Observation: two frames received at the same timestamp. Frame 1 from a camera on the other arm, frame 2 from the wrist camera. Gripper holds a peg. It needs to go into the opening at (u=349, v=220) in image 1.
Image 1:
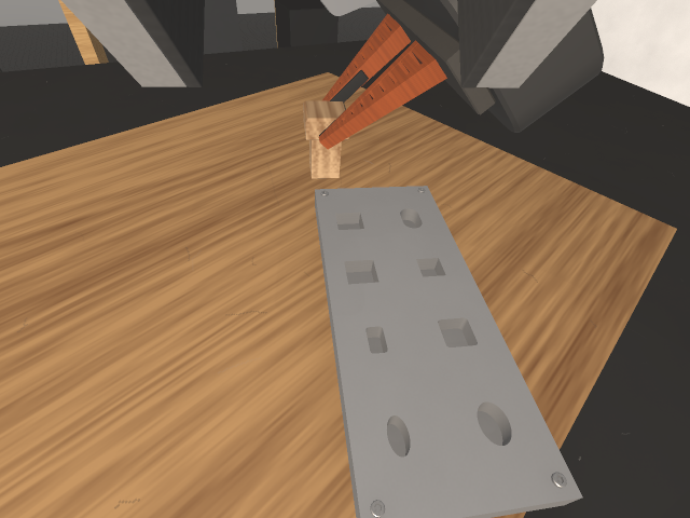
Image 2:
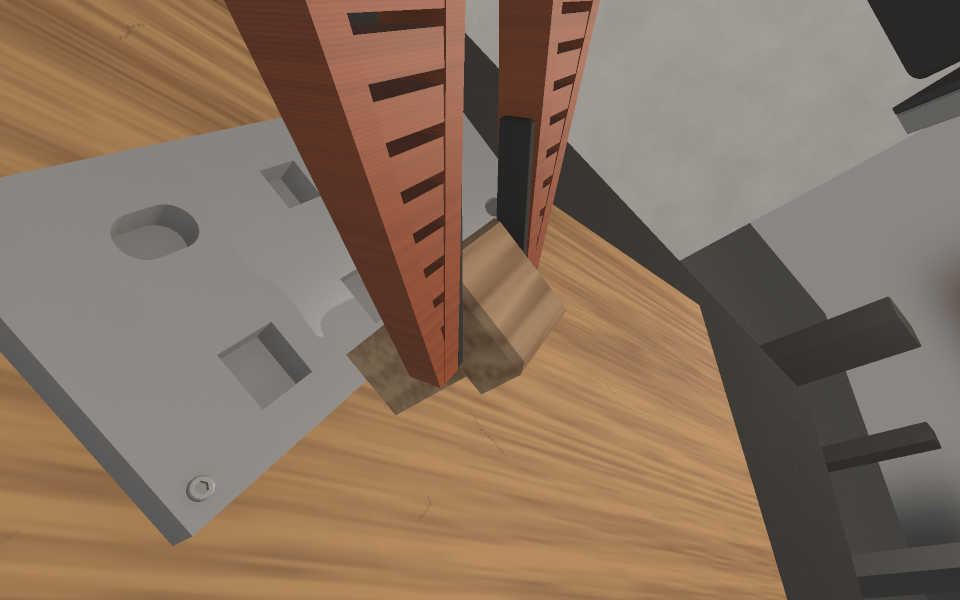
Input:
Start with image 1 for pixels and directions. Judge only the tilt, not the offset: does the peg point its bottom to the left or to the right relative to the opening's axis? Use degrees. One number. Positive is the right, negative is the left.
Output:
0

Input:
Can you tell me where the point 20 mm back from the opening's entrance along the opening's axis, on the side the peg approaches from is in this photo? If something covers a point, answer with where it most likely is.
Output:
[352, 191]

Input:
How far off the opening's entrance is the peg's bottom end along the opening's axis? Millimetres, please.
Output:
32.5 mm

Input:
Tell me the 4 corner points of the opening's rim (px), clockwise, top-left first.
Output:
[335, 213], [360, 212], [364, 228], [338, 230]

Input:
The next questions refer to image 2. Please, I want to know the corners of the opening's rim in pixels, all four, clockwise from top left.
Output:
[216, 355], [271, 321], [312, 371], [262, 409]

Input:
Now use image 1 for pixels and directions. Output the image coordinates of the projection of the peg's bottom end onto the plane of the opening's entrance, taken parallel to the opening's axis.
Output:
[322, 221]

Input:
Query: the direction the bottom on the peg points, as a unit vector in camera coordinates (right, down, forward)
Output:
[-0.07, 0.69, 0.72]

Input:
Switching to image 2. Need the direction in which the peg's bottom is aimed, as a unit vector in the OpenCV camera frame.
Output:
[-0.65, 0.44, 0.62]

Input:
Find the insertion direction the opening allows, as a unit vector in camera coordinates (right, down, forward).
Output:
[-0.65, 0.43, 0.62]

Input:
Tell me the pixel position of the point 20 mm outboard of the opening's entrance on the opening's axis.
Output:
[308, 326]

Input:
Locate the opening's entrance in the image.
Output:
[267, 363]

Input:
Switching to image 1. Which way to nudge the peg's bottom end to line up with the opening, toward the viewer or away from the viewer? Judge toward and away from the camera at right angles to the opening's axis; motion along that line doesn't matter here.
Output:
Away

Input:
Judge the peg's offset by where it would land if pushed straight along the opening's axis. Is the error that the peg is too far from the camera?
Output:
No

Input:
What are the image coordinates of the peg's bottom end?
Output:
[324, 170]

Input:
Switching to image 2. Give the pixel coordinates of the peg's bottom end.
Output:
[392, 365]

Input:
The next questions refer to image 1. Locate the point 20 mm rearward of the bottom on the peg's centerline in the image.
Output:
[325, 132]

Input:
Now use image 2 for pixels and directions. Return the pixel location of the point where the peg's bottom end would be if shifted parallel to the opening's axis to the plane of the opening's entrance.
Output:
[310, 418]
